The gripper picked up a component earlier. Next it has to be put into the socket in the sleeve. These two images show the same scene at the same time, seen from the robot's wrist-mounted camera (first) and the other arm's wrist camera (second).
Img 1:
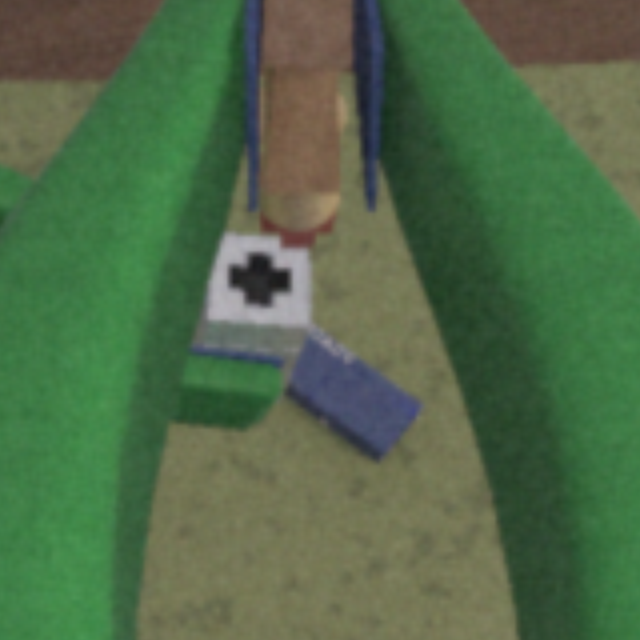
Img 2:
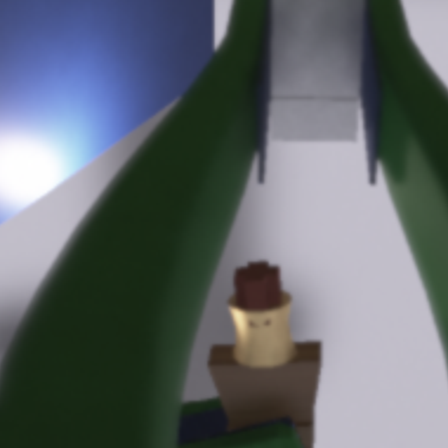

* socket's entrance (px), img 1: [259, 279]
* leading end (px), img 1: [296, 221]
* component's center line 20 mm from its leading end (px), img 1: [301, 90]
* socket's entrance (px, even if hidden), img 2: [313, 123]
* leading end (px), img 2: [256, 270]
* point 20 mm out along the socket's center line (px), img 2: [310, 232]
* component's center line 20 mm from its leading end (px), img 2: [266, 367]
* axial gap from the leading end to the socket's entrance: 27.8 mm
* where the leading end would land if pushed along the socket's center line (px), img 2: [255, 122]
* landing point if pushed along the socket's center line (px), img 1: [257, 341]

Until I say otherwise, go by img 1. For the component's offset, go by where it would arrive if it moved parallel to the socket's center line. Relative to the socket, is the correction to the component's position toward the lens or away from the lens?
Away from the lens

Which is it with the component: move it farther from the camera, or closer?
Move it farther from the camera, 8.6 mm.

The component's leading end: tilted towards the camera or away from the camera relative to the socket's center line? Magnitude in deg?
3° towards

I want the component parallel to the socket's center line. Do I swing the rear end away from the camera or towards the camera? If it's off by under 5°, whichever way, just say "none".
none

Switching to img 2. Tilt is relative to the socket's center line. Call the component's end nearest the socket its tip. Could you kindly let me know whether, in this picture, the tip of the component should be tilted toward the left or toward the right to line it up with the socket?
The tip should be tilted toward the right.

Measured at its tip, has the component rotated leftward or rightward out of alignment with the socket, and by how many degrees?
Leftward, 5°
